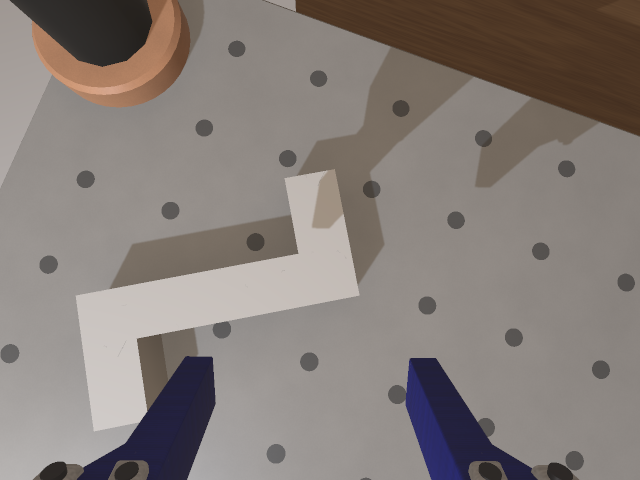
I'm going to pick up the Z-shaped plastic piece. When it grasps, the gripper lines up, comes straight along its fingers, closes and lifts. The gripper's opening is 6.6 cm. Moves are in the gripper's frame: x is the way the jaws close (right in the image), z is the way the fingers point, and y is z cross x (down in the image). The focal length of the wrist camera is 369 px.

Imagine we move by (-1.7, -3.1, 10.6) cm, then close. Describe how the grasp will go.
A finger hits the Z-shaped plastic piece on the way in.
